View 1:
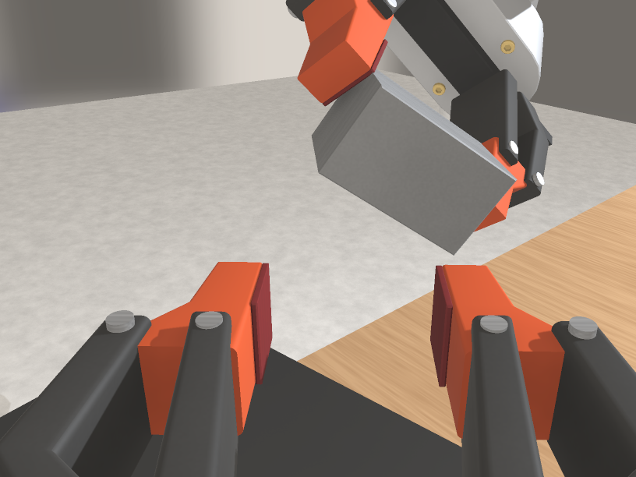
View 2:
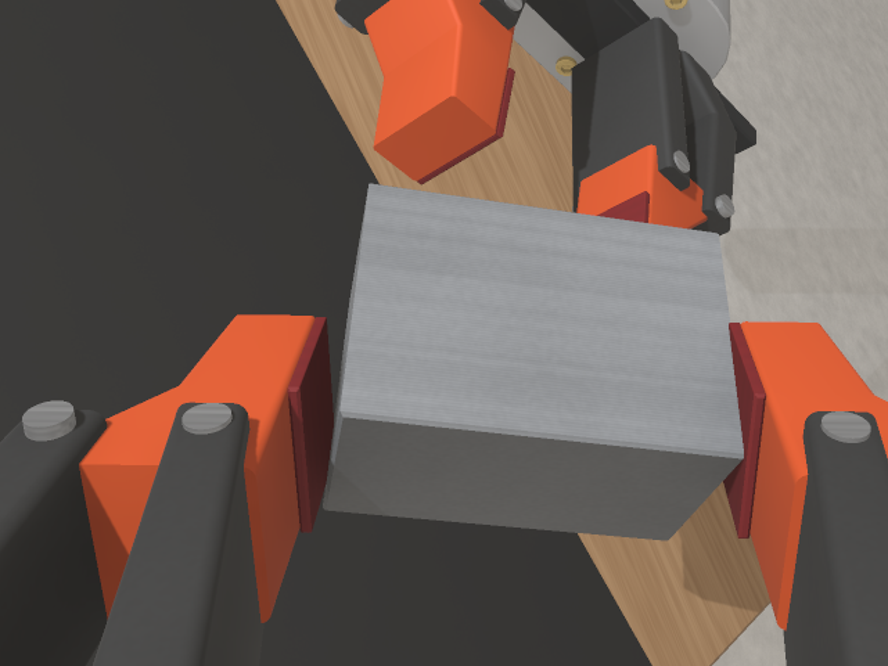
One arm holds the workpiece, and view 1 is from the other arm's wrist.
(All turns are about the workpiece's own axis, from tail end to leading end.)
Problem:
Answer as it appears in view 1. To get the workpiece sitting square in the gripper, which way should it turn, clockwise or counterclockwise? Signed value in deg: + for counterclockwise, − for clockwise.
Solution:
-12
